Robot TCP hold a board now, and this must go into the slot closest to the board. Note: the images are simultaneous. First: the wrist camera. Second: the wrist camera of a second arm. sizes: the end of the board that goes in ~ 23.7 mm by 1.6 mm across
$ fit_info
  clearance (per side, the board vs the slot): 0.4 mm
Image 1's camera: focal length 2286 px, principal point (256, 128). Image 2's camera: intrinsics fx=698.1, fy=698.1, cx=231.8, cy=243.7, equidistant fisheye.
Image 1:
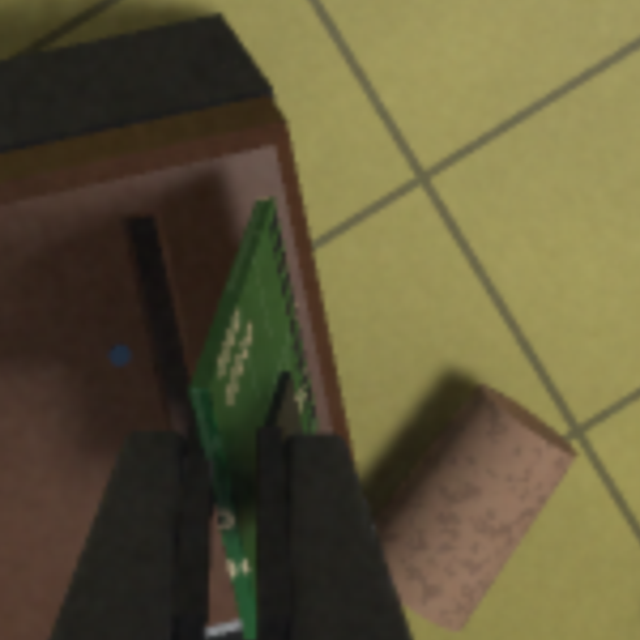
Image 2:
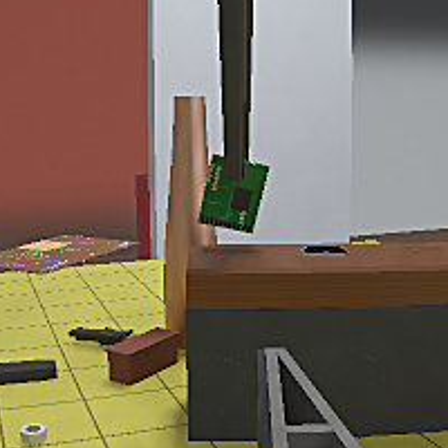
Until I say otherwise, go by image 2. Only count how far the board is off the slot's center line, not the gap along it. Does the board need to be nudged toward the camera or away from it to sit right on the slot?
Toward it

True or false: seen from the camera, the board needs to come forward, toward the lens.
True

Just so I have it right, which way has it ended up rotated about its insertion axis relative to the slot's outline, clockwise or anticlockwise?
Clockwise

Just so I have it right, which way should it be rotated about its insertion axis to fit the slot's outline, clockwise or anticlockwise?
Anticlockwise

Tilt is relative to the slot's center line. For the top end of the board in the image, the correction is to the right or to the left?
left

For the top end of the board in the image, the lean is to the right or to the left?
right

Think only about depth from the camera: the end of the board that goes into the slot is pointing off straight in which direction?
Away from the camera

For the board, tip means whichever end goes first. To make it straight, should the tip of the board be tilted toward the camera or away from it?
The tip should be tilted 19° toward the camera.

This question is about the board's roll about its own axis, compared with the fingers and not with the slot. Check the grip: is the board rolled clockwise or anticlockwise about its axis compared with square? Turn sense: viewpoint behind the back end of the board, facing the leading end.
anticlockwise
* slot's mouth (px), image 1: (168, 343)
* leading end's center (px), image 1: (288, 312)
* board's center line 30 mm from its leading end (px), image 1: (230, 506)
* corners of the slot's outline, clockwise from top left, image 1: (128, 221), (154, 215), (207, 462), (182, 468)
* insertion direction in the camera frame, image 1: [-0.11, -0.19, 0.98]
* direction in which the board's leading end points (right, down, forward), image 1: [0.17, -0.44, 0.88]
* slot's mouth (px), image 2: (232, 250)
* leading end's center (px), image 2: (225, 227)
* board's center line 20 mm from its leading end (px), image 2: (235, 185)
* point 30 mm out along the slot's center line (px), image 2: (232, 178)
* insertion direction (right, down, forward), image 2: [0.00, 0.98, 0.19]
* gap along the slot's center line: 7.8 mm
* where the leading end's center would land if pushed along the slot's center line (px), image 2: (225, 245)
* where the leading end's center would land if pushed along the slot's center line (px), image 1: (278, 290)
